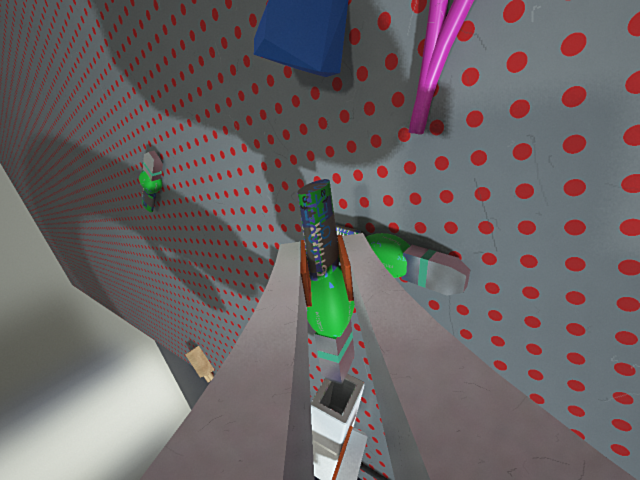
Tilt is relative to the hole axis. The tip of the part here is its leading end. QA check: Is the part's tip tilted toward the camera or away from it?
The tip is tilted 4° toward the camera.
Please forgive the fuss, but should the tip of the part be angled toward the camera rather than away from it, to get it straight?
No
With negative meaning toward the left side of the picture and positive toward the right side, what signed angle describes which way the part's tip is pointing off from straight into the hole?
+13°
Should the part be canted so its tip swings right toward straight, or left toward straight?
Left
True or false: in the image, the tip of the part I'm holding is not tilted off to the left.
True
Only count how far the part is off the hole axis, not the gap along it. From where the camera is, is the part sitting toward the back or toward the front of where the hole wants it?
front
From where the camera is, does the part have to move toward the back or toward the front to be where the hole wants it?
back
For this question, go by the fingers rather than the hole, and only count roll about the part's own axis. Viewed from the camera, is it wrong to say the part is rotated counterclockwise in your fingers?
Yes
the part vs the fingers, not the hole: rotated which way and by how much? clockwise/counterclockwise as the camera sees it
clockwise, 30°
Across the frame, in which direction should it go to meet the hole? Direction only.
right
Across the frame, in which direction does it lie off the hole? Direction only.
left
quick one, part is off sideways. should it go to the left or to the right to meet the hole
to the right
